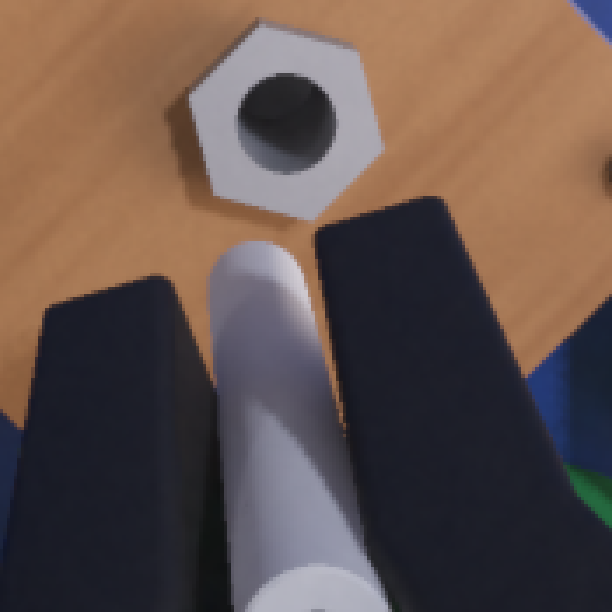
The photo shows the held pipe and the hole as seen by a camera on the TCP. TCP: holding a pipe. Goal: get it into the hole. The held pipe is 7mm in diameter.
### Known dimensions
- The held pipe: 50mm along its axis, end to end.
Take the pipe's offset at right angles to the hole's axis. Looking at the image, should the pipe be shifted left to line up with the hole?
No
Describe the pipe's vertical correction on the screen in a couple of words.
Move it up
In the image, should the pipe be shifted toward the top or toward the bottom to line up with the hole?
Toward the top
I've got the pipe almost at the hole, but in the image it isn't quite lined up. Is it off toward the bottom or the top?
bottom
